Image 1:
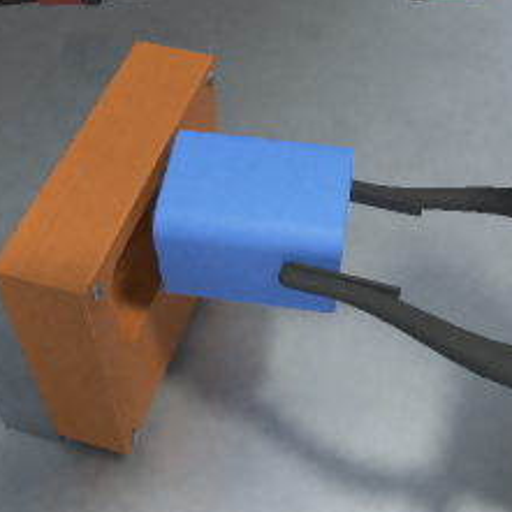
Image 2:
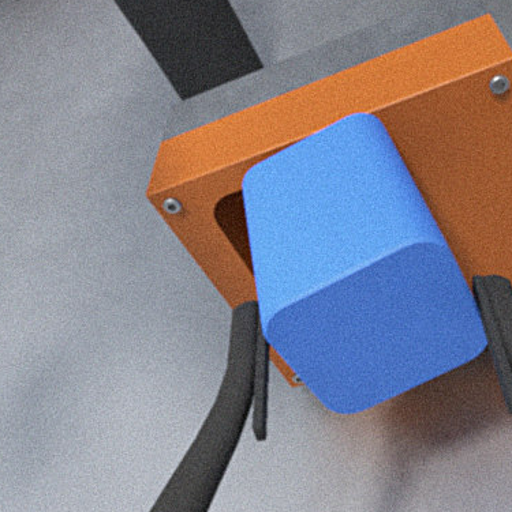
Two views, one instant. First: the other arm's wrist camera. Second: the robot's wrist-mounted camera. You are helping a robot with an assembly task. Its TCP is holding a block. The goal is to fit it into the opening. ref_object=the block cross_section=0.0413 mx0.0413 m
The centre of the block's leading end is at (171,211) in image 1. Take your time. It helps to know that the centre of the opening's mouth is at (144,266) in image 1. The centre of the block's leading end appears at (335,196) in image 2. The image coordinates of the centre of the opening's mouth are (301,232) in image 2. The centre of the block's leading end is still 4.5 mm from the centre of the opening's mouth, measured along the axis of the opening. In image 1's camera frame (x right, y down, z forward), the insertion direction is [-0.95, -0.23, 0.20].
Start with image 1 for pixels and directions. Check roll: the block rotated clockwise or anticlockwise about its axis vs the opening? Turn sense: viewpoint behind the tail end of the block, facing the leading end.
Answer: Anticlockwise

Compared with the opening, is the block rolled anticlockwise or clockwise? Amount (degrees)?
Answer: Anticlockwise, 4°

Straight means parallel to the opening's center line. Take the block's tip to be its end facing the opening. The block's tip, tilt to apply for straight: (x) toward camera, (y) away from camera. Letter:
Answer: y

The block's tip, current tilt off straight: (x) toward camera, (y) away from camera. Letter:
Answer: x

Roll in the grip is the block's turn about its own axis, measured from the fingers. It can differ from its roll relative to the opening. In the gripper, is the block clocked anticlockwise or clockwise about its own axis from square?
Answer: Anticlockwise

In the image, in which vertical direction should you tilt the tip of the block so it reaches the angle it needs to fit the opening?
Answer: Up

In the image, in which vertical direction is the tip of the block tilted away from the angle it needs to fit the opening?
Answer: Down

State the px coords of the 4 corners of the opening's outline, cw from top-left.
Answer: (162,174), (173,258), (126,355), (108,277)

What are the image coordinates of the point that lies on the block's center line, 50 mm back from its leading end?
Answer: (328,230)

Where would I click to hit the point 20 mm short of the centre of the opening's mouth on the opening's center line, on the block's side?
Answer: (203,281)

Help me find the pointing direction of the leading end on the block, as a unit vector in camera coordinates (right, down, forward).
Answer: [-0.99, -0.12, 0.11]

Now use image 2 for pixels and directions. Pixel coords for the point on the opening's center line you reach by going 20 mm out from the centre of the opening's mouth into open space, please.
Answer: (302,278)

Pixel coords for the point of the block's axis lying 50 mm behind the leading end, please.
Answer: (377,319)

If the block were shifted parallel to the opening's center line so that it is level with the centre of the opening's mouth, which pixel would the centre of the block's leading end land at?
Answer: (334,187)

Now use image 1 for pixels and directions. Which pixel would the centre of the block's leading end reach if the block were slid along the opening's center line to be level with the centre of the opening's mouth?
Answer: (158,208)
